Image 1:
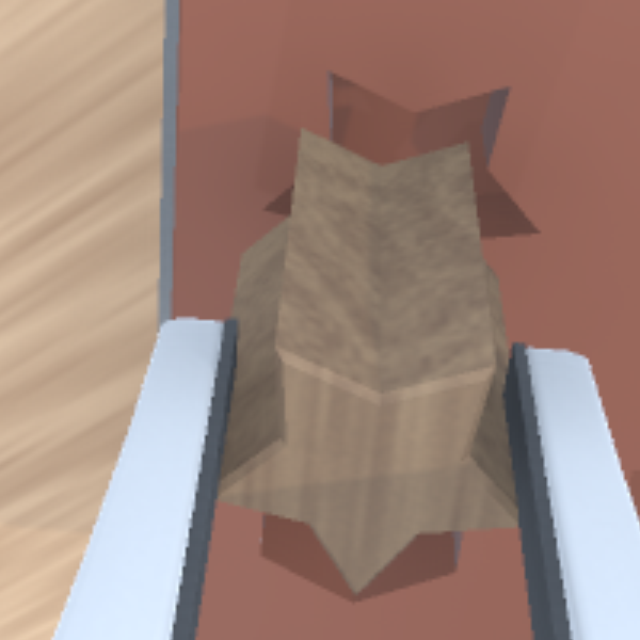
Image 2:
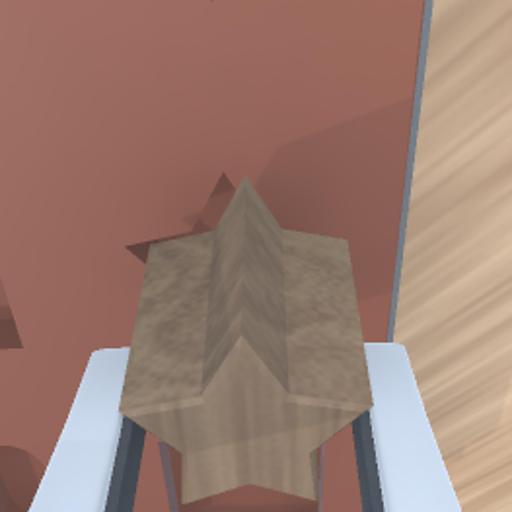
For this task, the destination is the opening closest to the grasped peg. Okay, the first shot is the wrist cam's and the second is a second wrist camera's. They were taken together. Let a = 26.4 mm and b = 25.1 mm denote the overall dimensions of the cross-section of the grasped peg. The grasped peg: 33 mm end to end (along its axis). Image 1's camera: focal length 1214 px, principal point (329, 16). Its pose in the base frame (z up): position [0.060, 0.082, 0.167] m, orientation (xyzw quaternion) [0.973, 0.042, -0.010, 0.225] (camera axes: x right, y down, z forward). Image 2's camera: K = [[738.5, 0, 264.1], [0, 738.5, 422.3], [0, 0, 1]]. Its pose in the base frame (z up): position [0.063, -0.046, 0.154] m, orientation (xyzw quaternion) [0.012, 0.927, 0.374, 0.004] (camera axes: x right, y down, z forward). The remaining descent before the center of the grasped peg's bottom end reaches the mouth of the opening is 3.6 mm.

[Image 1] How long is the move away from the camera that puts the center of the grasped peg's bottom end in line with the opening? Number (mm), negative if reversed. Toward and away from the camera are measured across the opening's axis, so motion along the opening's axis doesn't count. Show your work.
Image 1: leading end at (373, 227), opening at (406, 183)
Image 2: leading end at (249, 267), opening at (230, 273)
Let g be the gap along the axis, d the offset away from image 1's camera, and s the offset to the right in image 1
s ≈ -3.3 mm
In image 1 it looks 4.3 mm out along the axis: 0.56 g + 0.83 d + 0.02 s = 4.3
In image 2 it looks -1.0 mm out along the axis: 0.54 g - 0.82 d + 0.18 s = -1.0
Solving: g = 3.6 mm, d = 2.8 mm
Answer: -2.8
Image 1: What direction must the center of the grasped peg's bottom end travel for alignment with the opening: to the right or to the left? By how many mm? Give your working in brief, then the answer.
Leading end at (373, 227), opening at (406, 183)
Gap along the axis ≈ 3.6 mm
Pushed straight in, it lands at (374, 206)
Its miss has a component of 32.3 px to the left
Scale that way ≈ 9.66 px/mm
Offset = 32.3 / 9.66 = 3.3 mm
Answer: Right, 3.3 mm
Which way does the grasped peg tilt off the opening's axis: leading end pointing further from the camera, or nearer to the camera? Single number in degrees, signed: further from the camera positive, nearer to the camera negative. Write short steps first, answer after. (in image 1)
If it were straight, the grasped peg would be seen about 36° from end-on
It's seen about 35° from end-on
Its rear end leans 36 - 35 = 1° nearer to the camera, so its leading end points further from the camera
Answer: 1
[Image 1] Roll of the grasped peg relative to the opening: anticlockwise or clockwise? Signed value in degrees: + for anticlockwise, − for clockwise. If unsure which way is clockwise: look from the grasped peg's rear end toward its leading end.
0
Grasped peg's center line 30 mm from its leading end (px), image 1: (371, 445)
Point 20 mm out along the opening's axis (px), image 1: (410, 310)
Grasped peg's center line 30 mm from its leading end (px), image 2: (247, 420)
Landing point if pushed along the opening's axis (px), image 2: (250, 253)
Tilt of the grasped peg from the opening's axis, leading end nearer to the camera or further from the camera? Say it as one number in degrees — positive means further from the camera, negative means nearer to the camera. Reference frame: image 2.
-1
